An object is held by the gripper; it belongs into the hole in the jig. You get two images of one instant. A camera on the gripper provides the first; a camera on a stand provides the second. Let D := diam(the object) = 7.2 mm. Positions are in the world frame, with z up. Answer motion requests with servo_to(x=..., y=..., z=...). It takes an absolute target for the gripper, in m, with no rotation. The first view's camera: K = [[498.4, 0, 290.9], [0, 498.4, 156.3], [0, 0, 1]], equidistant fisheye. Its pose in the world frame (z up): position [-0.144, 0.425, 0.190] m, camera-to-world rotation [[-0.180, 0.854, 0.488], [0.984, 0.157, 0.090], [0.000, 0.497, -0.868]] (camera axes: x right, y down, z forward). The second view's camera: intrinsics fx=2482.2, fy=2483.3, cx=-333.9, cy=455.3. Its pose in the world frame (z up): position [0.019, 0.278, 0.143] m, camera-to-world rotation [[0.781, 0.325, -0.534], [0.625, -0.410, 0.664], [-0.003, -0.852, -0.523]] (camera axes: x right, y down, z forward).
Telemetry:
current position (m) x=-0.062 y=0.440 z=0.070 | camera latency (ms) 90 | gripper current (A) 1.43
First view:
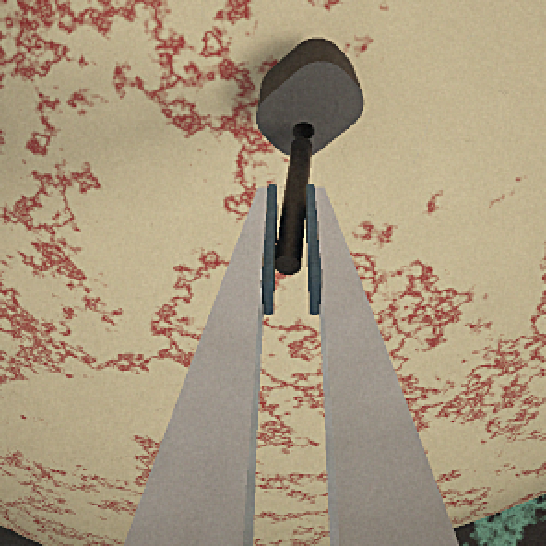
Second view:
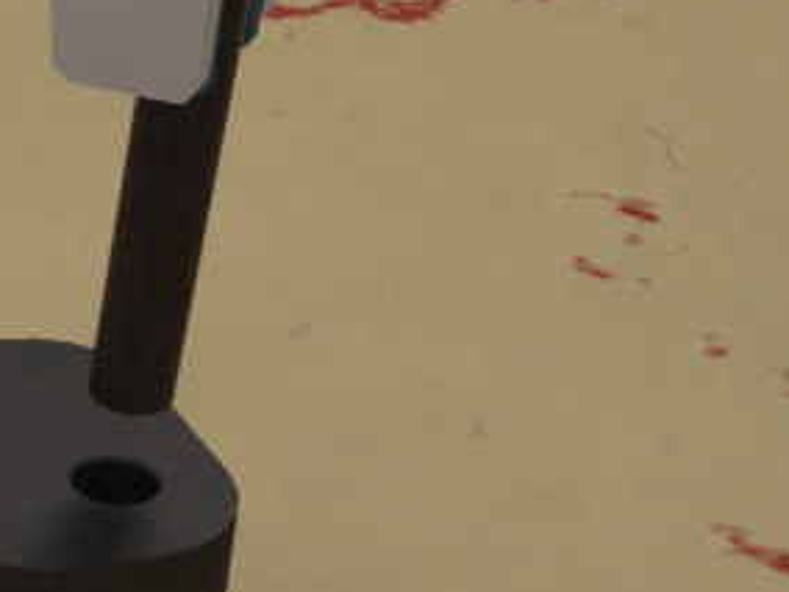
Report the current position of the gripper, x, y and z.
x=-0.062 y=0.440 z=0.070
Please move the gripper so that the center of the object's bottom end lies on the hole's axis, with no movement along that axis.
servo_to(x=-0.063, y=0.441, z=0.070)
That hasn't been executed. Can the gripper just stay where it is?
servo_to(x=-0.062, y=0.440, z=0.070)
